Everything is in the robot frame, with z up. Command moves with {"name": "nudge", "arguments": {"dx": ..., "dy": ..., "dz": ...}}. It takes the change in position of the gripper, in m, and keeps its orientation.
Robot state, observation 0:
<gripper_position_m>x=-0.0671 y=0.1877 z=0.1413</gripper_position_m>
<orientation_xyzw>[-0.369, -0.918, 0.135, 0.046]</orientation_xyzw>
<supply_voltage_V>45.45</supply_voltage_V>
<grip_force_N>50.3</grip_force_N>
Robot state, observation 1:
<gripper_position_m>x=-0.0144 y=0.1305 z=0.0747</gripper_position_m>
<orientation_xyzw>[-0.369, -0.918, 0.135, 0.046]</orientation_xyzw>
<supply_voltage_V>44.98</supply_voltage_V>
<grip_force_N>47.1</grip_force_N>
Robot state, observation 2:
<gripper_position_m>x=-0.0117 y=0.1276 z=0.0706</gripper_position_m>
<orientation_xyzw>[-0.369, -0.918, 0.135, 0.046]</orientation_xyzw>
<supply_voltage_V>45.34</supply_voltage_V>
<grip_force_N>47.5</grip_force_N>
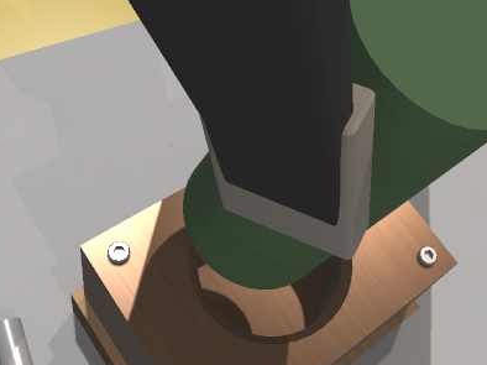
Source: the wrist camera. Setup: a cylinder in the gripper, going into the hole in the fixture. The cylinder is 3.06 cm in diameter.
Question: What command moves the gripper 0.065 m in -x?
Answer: {"name": "nudge", "arguments": {"dx": -0.0650, "dy": 0.0000, "dz": 0.0000}}

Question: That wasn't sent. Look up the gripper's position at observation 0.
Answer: x=-0.0671 y=0.1877 z=0.1413
